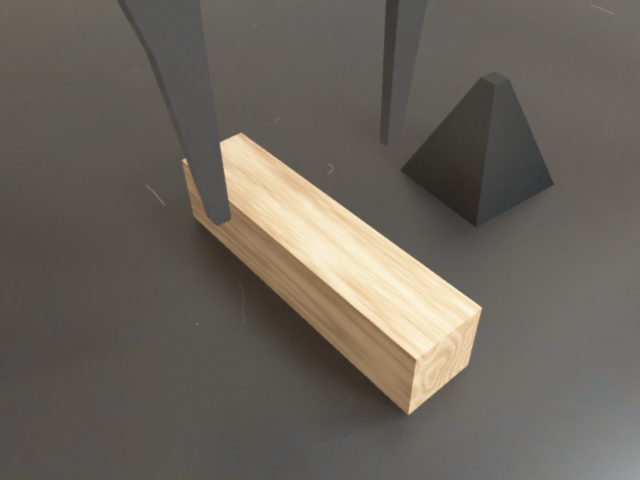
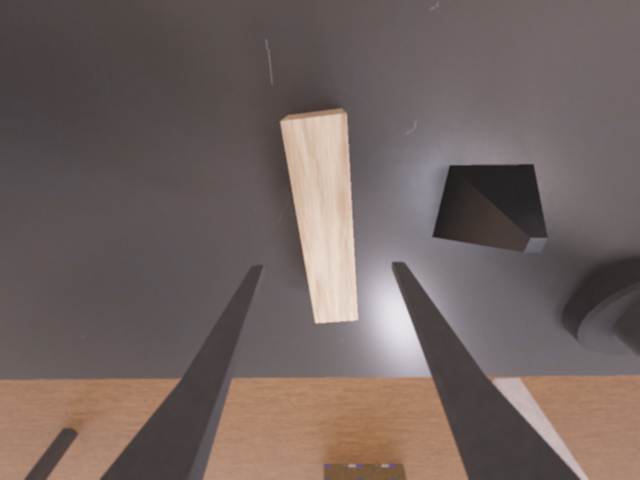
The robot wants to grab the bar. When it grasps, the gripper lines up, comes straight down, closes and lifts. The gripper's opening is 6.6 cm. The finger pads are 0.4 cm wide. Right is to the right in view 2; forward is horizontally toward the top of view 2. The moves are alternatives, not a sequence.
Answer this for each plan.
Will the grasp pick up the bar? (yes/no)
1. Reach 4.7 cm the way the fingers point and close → yes
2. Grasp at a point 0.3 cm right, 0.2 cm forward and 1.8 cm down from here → no
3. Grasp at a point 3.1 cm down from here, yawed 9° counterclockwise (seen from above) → yes
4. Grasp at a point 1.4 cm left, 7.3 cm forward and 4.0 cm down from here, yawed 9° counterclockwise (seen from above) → no
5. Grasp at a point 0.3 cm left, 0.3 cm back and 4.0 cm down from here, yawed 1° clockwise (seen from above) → yes
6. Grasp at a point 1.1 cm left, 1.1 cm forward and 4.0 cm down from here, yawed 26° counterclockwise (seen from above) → yes
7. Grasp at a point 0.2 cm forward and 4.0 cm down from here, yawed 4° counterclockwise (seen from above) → yes
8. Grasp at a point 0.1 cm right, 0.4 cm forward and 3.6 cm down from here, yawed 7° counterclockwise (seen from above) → yes
